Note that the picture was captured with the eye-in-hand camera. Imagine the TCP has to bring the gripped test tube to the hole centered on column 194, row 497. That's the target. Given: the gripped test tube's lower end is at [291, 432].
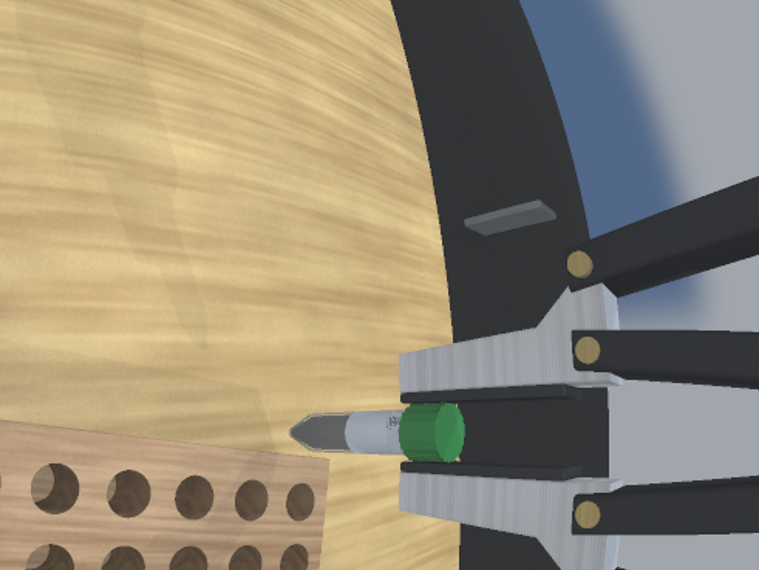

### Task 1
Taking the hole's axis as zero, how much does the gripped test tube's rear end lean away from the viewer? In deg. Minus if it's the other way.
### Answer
0

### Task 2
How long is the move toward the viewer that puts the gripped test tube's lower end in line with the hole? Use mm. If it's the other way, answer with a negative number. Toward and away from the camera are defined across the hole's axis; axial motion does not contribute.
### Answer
+28.0

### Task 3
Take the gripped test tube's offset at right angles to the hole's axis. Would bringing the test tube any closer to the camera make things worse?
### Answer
No

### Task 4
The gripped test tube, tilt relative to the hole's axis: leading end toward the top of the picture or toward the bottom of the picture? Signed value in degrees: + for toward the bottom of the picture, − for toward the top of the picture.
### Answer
0

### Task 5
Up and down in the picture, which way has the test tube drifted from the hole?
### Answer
Up

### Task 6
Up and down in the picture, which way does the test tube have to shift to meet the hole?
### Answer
Down
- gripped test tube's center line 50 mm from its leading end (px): [444, 432]
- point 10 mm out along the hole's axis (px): [216, 502]
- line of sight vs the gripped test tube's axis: 41°
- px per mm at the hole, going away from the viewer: 3.3
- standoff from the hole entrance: 3.4 mm
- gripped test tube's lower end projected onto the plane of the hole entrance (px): [283, 432]
